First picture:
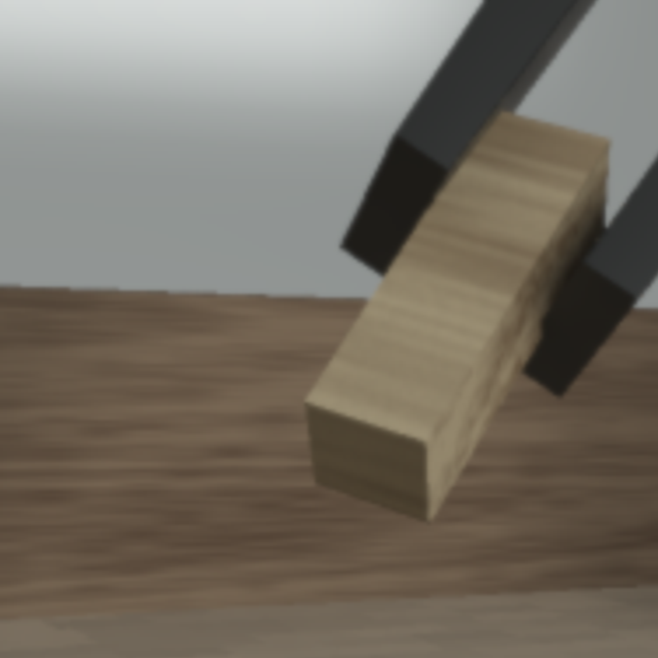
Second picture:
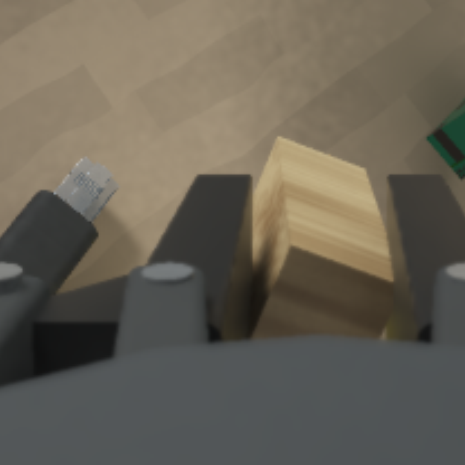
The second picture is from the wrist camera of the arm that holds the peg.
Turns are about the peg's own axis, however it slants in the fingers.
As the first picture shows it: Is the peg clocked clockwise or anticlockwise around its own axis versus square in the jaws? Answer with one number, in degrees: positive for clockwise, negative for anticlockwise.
-22
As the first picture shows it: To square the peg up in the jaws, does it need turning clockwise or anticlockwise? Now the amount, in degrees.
22° clockwise
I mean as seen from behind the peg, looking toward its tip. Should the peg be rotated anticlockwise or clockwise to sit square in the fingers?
Anticlockwise
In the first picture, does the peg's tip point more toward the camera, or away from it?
Toward
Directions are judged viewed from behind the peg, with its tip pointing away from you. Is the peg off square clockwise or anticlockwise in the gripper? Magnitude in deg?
22° clockwise
